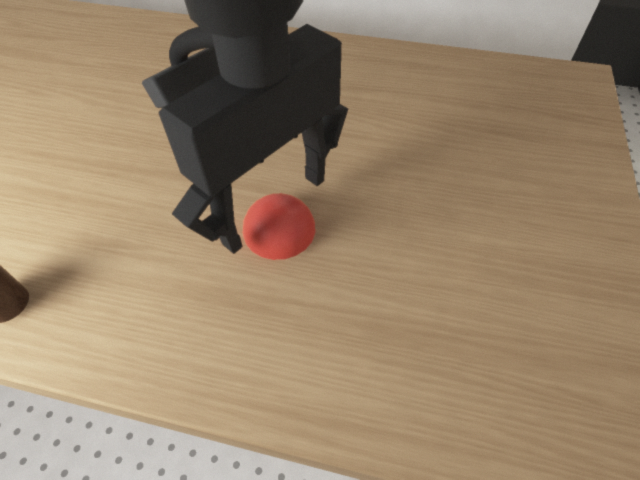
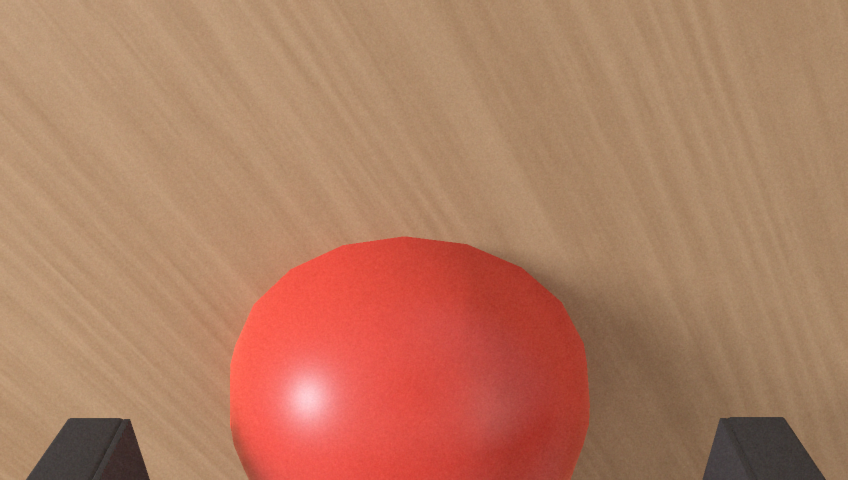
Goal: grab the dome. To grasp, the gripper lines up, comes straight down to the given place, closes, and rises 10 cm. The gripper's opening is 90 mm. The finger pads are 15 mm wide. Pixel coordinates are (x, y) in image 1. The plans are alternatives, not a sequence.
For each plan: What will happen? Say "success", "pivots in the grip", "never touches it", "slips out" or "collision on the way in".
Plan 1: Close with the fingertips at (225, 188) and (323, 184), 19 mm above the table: never touches it
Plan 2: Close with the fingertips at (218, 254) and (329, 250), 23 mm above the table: never touches it
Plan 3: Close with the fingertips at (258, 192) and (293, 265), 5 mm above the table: success
